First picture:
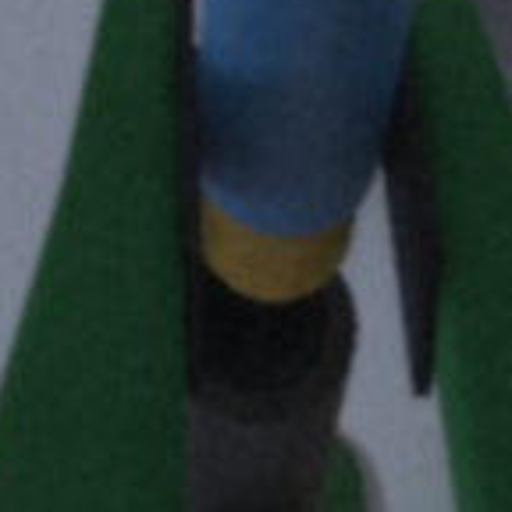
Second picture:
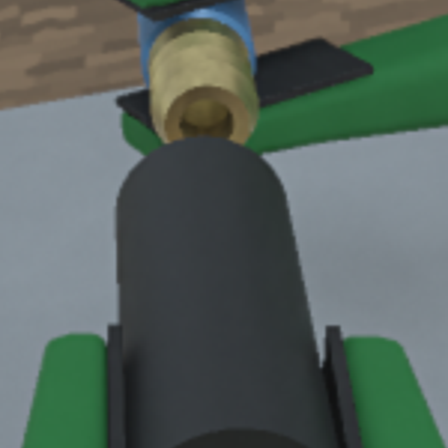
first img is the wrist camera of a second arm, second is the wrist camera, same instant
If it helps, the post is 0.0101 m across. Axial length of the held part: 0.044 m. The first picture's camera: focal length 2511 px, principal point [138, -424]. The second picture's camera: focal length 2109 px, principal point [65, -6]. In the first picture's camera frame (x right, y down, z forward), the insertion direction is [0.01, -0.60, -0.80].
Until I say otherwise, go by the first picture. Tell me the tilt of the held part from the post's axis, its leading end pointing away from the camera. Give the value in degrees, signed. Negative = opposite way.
0

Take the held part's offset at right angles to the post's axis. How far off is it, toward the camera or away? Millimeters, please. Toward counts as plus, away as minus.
-1.5 mm

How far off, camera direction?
1.5 mm too far from the camera.

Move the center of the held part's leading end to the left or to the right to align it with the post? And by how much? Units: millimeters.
right, 0.4 mm

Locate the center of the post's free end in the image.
[272, 242]

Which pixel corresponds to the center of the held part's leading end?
[255, 320]

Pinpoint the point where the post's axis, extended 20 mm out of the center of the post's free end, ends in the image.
[256, 350]

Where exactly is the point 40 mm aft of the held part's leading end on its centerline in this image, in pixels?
[232, 493]

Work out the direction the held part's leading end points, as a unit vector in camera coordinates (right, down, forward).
[0.01, -0.60, -0.80]

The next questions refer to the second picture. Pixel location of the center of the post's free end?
[207, 124]

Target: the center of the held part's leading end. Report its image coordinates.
[201, 213]

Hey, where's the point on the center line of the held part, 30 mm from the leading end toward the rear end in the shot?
[224, 405]

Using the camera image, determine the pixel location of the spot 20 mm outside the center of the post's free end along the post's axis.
[220, 224]

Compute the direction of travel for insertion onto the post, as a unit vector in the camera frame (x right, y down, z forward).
[0.01, -0.36, 0.93]

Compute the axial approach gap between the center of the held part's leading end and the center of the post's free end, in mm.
18.1 mm

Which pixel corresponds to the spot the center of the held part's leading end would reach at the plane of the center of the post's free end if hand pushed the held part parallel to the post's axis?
[190, 124]

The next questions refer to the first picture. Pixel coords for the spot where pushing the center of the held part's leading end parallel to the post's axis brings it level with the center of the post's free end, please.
[269, 220]

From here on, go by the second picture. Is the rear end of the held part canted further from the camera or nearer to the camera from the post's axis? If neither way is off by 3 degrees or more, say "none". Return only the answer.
none
